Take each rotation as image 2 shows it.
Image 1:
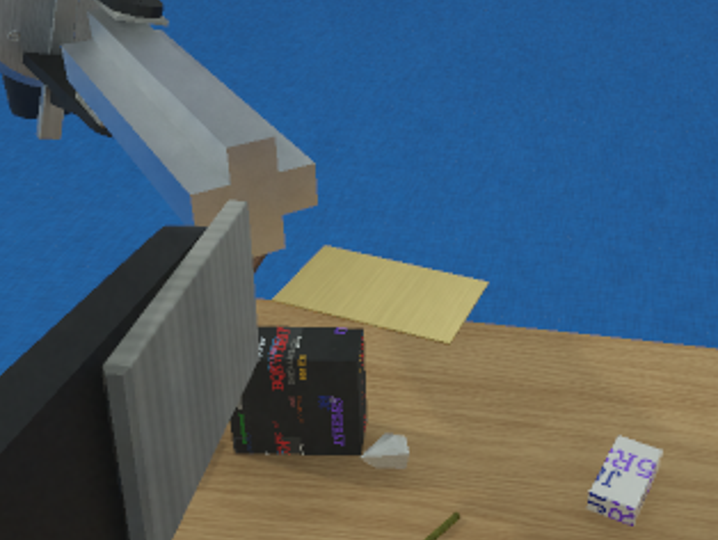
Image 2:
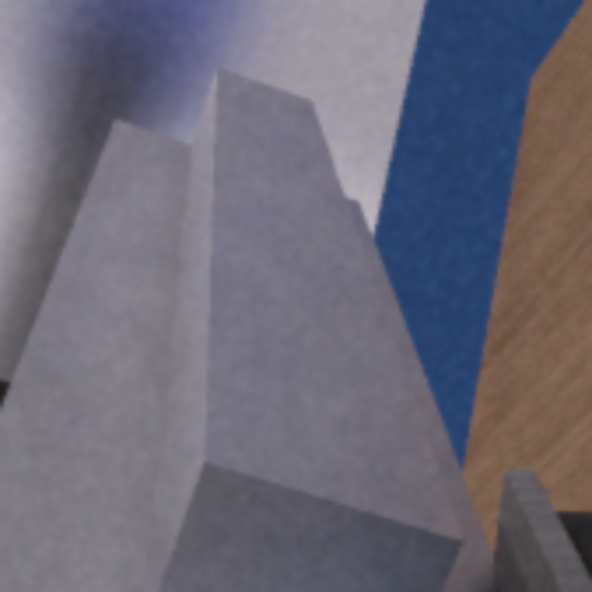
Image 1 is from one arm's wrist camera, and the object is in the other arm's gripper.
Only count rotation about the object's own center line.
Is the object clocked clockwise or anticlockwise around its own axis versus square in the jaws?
Clockwise
